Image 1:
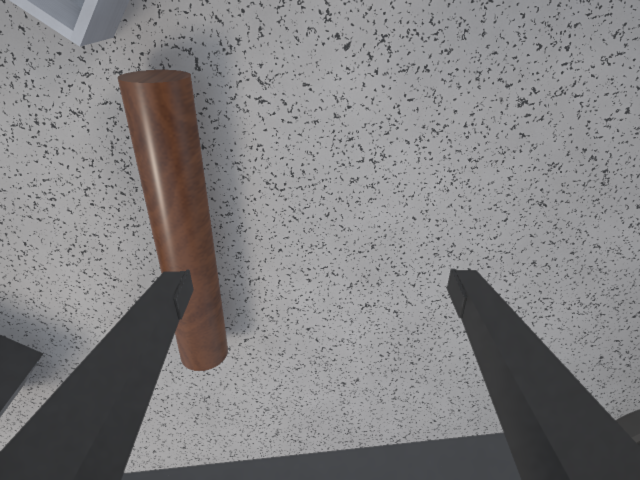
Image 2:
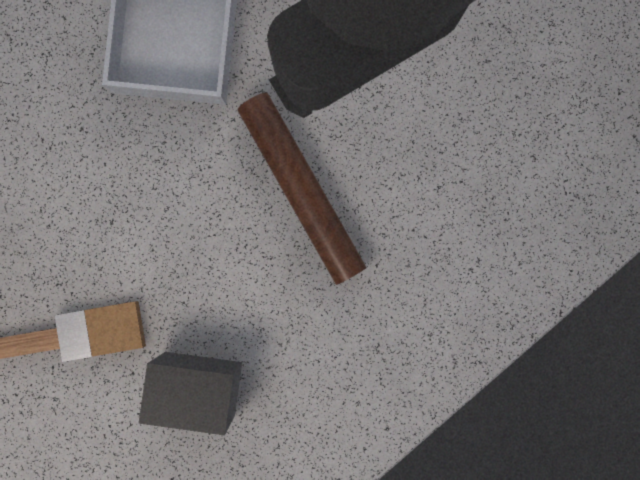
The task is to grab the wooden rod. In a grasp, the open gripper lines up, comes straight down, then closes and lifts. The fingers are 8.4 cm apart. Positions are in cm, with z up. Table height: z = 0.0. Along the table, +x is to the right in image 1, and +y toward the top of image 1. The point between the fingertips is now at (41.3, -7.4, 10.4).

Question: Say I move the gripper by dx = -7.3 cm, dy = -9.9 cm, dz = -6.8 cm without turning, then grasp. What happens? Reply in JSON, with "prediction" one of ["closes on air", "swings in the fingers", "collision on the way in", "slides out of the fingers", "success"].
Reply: {"prediction": "closes on air"}

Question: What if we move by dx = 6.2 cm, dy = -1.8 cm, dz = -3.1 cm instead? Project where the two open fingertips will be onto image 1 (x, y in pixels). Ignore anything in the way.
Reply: (368, 267) and (571, 267)

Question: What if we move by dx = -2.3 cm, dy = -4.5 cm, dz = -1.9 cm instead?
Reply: (166, 337) and (364, 336)

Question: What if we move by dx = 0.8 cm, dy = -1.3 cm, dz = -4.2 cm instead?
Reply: (240, 245) and (436, 244)
